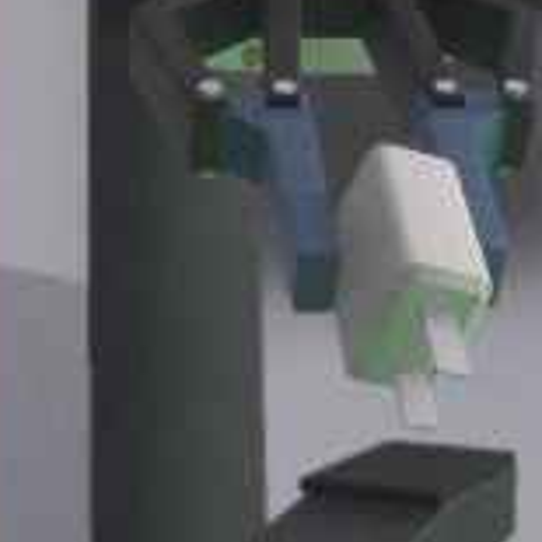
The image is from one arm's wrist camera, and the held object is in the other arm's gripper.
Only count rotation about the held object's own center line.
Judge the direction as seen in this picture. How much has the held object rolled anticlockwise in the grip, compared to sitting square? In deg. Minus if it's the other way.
-18

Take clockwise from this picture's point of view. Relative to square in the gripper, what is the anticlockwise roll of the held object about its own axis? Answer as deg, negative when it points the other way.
-18

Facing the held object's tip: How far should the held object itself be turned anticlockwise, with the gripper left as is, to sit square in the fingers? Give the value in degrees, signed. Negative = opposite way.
18

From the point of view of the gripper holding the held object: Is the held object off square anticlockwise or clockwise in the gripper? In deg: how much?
anticlockwise, 18 degrees
